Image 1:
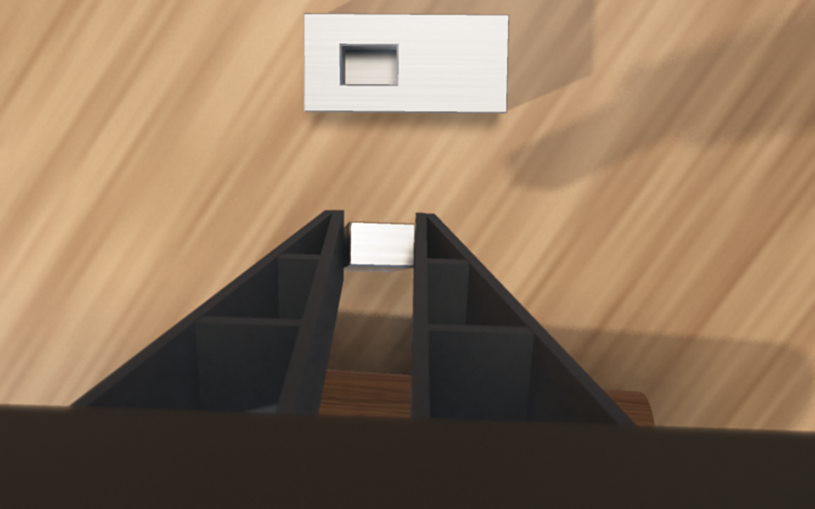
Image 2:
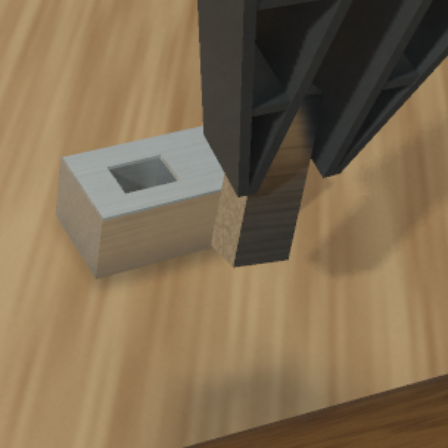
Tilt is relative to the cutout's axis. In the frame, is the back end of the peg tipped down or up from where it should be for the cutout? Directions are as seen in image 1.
up

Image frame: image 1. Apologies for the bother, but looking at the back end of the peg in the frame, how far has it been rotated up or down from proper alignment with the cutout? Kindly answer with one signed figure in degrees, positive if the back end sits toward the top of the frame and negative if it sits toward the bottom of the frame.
+10.8°

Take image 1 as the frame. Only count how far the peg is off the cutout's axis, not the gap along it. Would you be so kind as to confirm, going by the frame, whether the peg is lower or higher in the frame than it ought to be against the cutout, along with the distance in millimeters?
Lower, 37.9 mm

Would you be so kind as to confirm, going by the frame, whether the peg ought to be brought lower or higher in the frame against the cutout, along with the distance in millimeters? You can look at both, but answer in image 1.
Higher, 37.9 mm

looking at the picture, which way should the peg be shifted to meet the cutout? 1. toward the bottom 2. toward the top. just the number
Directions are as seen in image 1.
2

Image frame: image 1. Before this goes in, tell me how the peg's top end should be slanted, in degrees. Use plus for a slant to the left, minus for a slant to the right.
+8.1°
